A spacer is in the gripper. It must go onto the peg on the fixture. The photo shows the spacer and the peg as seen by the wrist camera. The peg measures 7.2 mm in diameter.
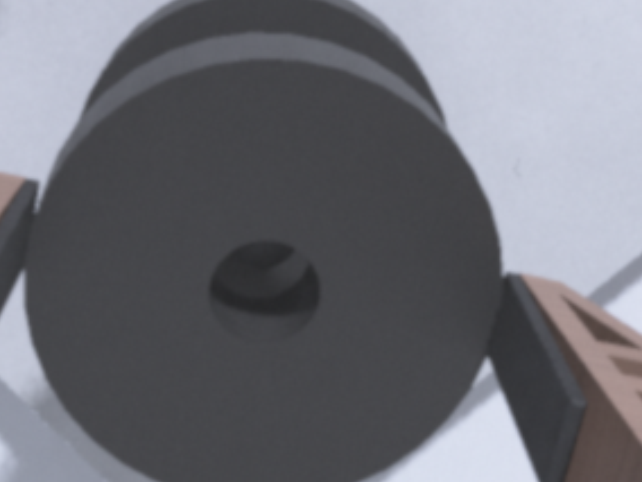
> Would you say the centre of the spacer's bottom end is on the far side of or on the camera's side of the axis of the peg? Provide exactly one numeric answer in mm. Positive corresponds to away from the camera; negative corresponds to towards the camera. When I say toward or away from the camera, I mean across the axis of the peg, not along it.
0.5

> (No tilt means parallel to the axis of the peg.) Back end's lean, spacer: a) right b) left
a

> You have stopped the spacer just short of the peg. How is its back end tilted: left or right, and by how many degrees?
Right, 3°

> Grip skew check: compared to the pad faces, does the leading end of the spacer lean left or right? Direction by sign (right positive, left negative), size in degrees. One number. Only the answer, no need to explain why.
-3

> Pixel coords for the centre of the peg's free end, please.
(261, 233)

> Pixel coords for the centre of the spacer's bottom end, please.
(259, 250)

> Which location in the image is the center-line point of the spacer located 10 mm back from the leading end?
(264, 292)

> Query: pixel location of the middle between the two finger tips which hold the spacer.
(265, 266)

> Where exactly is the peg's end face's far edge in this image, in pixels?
(261, 268)

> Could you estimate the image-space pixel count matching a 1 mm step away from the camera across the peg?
9.9

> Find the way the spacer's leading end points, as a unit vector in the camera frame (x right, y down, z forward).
[-0.04, -0.30, 0.95]

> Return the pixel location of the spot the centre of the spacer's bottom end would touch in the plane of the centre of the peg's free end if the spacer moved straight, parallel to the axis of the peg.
(259, 238)
